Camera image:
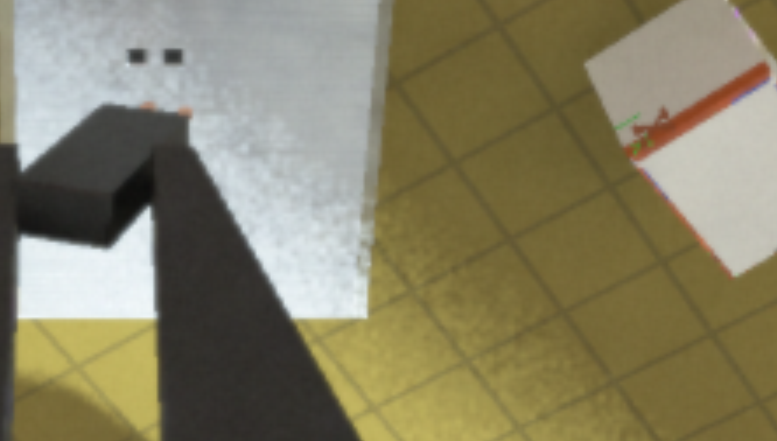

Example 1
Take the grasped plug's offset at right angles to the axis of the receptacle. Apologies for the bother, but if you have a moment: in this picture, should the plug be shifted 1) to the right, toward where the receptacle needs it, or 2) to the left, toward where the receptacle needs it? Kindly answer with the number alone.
2
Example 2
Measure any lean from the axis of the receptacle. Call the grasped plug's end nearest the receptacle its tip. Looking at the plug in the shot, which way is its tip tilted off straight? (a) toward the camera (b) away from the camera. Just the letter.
b
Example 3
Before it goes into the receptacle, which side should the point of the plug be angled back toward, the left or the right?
It should be angled back toward the left.
